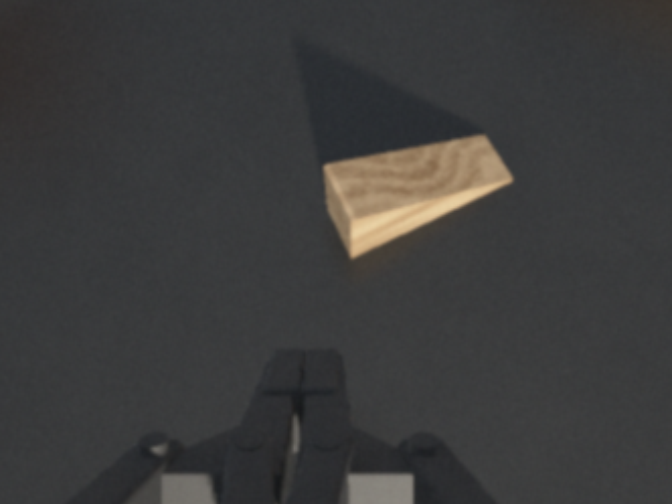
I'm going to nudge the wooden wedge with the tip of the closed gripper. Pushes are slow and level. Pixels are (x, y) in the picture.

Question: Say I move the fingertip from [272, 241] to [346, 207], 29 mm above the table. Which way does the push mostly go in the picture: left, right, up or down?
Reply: right

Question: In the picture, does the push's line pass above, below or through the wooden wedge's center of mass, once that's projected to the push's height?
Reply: Through it

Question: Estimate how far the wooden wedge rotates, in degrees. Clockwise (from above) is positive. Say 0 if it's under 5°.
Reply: 0
